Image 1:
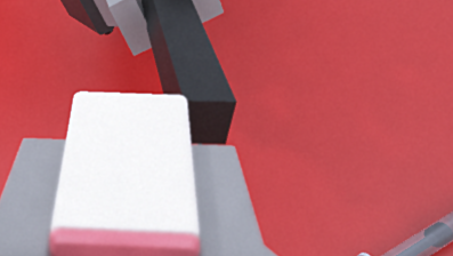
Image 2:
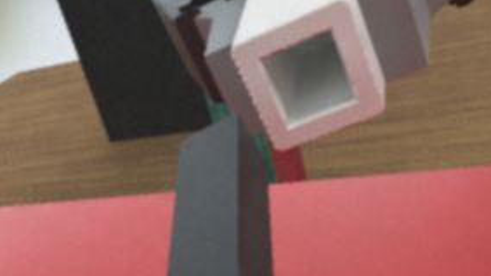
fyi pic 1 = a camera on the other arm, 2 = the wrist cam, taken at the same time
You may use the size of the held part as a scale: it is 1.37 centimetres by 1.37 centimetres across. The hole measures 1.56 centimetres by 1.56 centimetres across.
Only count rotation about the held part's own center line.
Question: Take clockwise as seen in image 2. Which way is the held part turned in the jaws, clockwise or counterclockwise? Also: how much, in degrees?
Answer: 30.0° counterclockwise

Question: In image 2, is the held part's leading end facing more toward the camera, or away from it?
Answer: away
